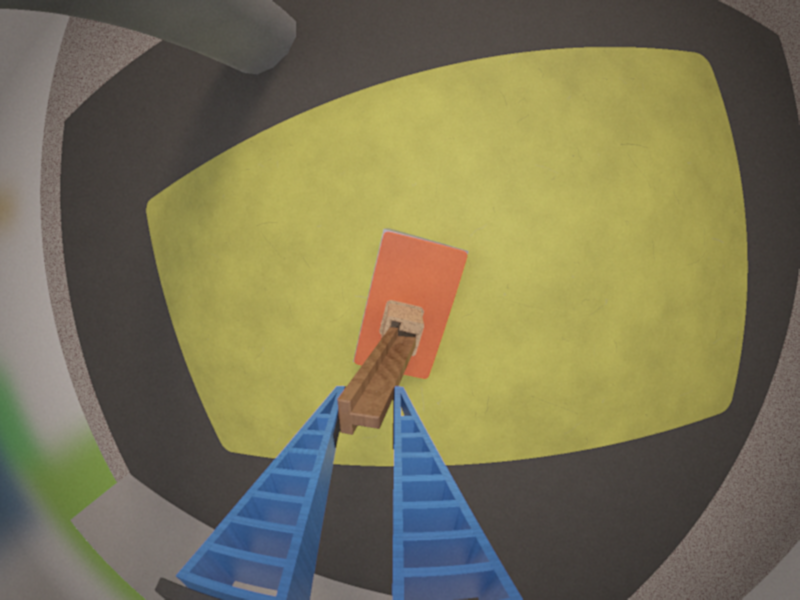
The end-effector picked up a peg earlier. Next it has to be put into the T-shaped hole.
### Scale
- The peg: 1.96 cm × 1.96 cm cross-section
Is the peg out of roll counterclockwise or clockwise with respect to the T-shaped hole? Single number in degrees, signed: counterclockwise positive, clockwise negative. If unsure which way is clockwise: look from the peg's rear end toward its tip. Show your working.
Across its tip, its midline runs from (390, 339) to (415, 341)
Matched to the T-shaped hole, that would run from (390, 336) to (414, 344)
So it's rolled about 14° counterclockwise
Answer: 14
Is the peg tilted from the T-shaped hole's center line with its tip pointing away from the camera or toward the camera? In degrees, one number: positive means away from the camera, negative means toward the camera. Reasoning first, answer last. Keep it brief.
Tip at (402, 340)
50 mm back along its center line: (386, 371)
If it were straight, that would be at (404, 376)
The difference has a component of 5.3 px toward the camera
At about 1.44 px/mm, that's 5.3 / 1.44 = 3.7 mm
Its rear end leans asin(3.7 / 50) = 4° that way, so its tip points away from the camera
Answer: 4
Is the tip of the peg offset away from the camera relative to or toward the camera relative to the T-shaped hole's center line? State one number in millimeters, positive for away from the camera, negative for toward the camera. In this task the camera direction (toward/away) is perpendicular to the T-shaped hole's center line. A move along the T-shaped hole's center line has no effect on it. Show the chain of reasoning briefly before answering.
Tip at (402, 340), T-shaped hole at (401, 336)
Gap along the axis ≈ 2.7 mm
Pushed straight in, it lands at (402, 339)
Its miss has a component of 2.5 px away from the camera
Scale that way ≈ 1.23 px/mm
Offset = 2.5 / 1.23 = 2.0 mm
Answer: 2.0
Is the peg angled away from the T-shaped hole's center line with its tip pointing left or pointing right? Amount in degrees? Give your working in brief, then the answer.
Tip at (402, 340)
50 mm back along its center line: (386, 371)
If it were straight, that would be at (404, 376)
The difference has a component of 17.9 px left
At about 1.7 px/mm, that's 17.9 / 1.7 = 10.5 mm
Its rear end leans asin(10.5 / 50) = 12° that way, so its tip points right
Answer: Right, 12°
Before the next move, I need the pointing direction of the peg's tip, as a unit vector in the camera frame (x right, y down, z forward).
[0.21, -0.25, 0.94]
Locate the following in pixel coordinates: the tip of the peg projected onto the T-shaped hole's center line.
(402, 338)
